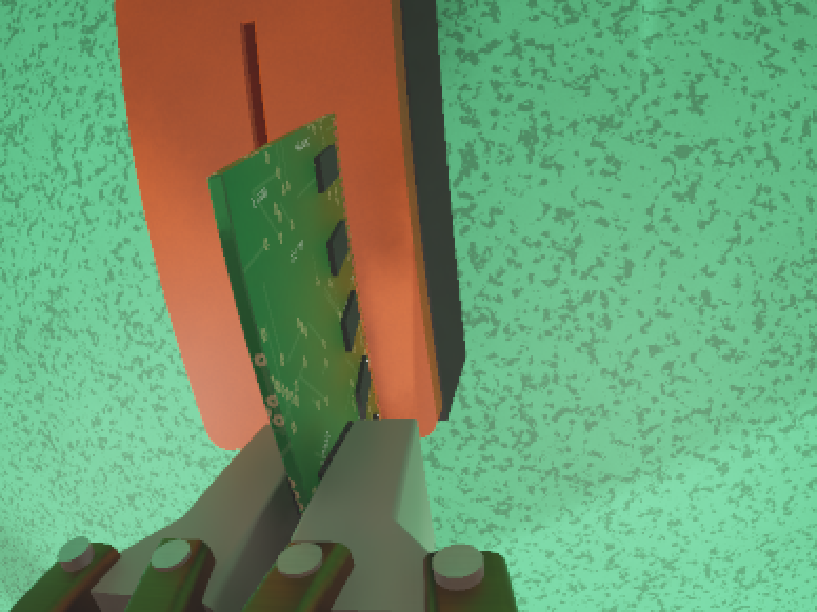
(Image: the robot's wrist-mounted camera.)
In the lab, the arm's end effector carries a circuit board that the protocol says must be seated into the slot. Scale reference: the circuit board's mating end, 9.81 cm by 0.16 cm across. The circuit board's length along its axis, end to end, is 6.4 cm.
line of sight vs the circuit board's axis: 27 degrees
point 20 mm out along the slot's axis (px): (235, 256)
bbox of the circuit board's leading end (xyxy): [328, 125, 399, 503]
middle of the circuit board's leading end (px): (364, 342)
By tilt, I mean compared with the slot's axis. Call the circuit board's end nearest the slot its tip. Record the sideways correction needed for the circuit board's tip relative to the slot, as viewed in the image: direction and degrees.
Right, 10°
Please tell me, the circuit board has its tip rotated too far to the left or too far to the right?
Too far to the left.
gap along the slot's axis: 10 mm
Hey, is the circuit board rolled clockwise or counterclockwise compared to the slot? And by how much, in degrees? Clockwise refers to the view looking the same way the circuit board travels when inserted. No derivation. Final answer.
2 degrees clockwise
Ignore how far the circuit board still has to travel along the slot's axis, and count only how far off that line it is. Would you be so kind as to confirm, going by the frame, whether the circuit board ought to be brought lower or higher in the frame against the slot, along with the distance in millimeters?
Higher, 24 mm
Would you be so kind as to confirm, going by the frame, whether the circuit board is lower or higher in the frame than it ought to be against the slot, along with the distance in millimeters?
Lower, 24 mm
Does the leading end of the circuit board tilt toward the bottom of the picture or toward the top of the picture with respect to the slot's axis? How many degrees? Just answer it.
5 degrees up
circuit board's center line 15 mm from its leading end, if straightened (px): (343, 371)
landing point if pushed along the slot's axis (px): (375, 326)
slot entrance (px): (276, 233)
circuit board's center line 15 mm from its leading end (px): (357, 376)
